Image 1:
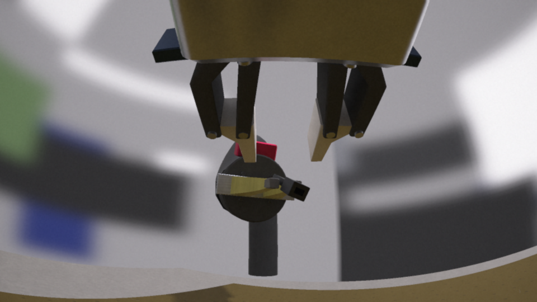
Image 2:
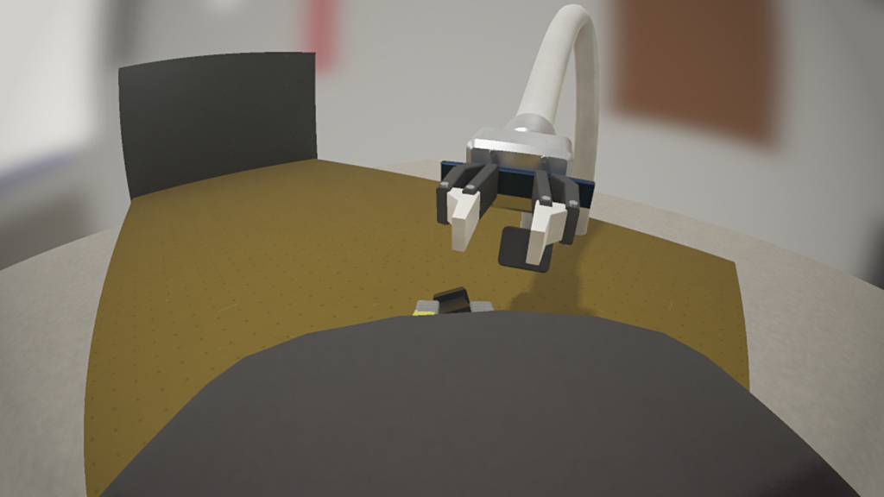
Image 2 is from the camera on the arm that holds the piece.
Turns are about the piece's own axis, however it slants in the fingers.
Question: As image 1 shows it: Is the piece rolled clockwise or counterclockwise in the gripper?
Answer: clockwise

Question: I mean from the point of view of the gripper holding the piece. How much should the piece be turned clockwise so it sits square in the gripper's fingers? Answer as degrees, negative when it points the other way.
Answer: 17

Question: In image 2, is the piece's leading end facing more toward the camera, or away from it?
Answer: away
